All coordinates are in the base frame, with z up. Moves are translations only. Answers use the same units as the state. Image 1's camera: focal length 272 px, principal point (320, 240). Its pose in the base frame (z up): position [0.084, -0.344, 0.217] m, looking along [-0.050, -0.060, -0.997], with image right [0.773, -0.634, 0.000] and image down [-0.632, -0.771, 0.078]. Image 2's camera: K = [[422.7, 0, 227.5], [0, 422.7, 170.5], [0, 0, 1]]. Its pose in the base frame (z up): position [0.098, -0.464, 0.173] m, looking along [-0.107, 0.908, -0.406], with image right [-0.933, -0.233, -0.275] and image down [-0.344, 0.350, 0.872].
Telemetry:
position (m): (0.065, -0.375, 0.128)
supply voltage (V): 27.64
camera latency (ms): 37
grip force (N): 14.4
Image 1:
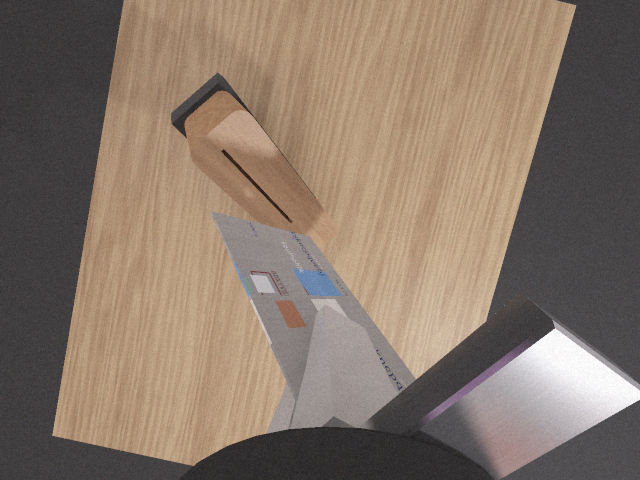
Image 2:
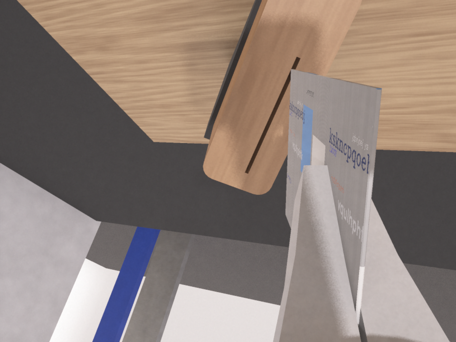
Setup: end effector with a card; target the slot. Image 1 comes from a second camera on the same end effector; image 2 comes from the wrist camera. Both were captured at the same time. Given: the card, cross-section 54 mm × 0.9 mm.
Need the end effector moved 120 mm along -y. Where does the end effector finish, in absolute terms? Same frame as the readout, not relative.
(0.065, -0.495, 0.128)
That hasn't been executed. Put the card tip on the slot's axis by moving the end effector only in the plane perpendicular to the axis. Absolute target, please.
(0.071, -0.374, 0.129)
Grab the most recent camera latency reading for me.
37 ms
